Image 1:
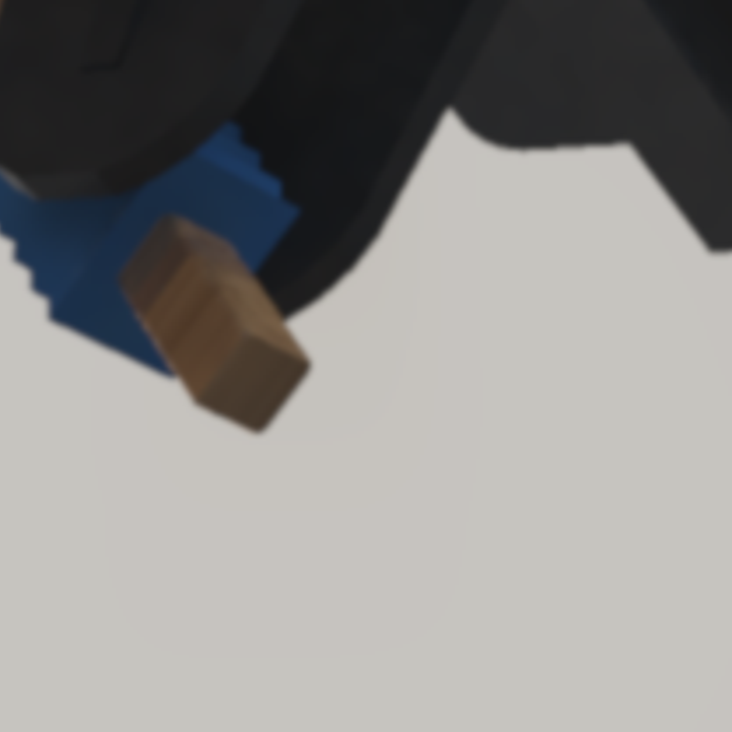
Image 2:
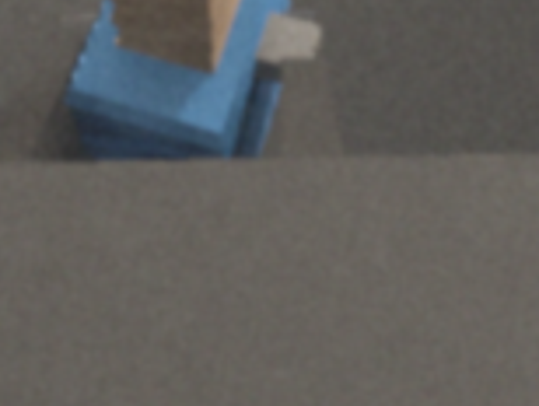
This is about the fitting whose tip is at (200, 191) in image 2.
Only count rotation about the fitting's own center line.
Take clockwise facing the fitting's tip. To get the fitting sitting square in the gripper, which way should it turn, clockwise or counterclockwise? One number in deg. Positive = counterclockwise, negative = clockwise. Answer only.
-17
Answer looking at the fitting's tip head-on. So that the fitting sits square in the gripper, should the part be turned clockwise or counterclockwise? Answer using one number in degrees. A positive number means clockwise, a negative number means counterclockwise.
17
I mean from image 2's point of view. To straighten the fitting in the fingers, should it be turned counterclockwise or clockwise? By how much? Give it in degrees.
Counterclockwise, 17 degrees
